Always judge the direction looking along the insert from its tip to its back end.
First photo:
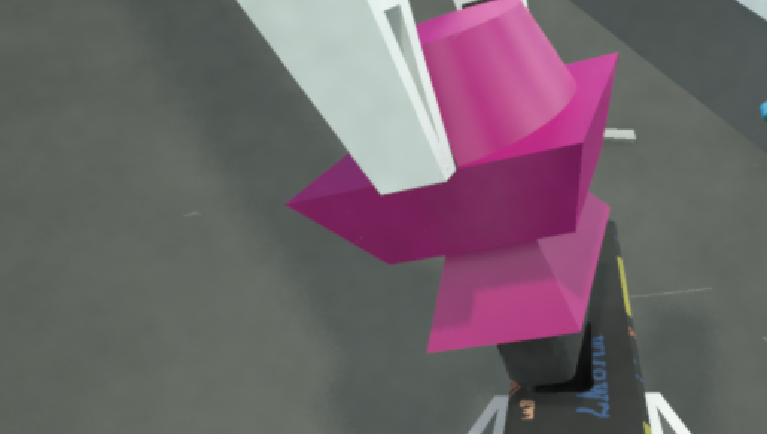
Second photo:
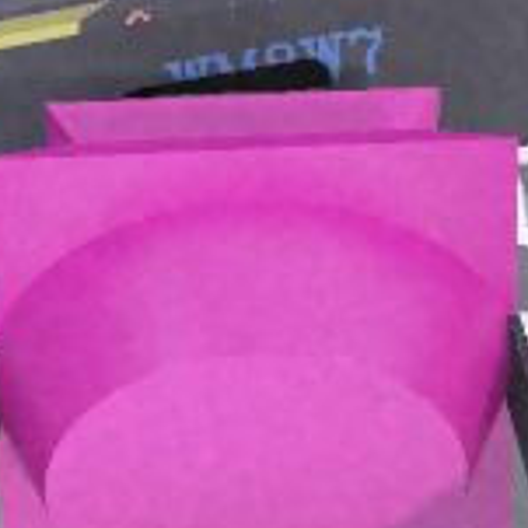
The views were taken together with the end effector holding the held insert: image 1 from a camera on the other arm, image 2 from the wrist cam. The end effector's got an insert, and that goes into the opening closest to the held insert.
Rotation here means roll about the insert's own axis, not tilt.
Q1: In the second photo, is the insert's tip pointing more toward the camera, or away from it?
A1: away
